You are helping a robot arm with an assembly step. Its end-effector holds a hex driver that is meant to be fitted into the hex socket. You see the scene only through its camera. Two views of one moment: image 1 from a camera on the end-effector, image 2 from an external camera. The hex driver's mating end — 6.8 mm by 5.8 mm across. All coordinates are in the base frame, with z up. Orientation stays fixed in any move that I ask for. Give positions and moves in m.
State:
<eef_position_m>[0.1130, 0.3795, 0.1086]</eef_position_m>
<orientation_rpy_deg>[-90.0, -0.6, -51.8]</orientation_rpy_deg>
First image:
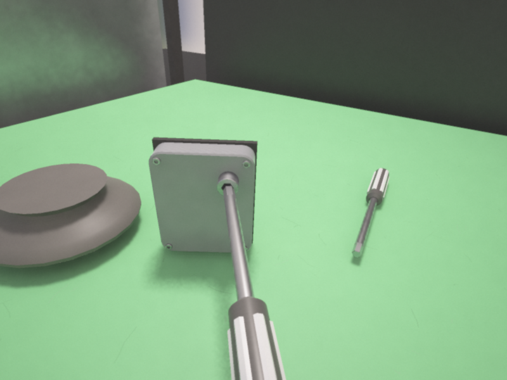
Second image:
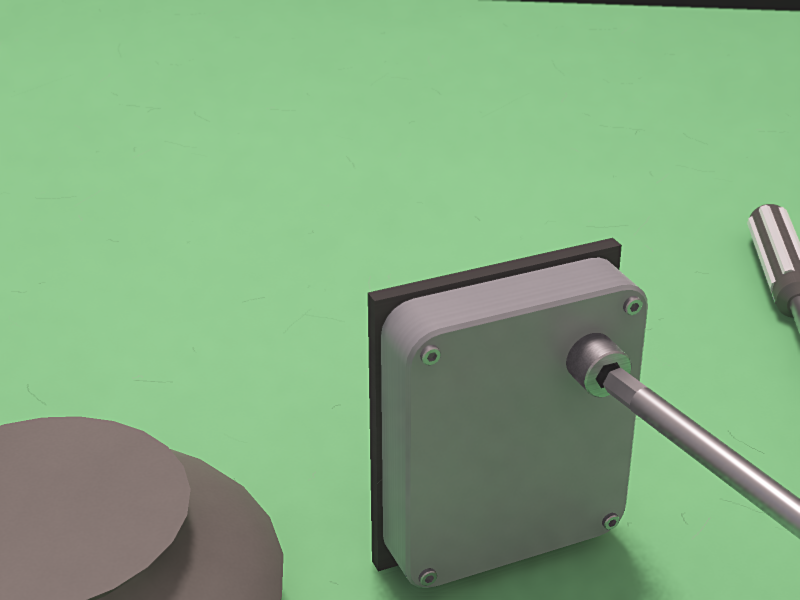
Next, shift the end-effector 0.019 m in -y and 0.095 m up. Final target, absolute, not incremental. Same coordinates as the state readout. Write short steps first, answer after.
Now at [0.1130, 0.3795, 0.1086]
Move by [0.0000, -0.0190, 0.0950]
x: 0.1130 + 0.0000 = 0.1130
y: 0.3795 - 0.0190 = 0.3605
z: 0.1086 + 0.0950 = 0.2036
Answer: [0.1130, 0.3605, 0.2036]
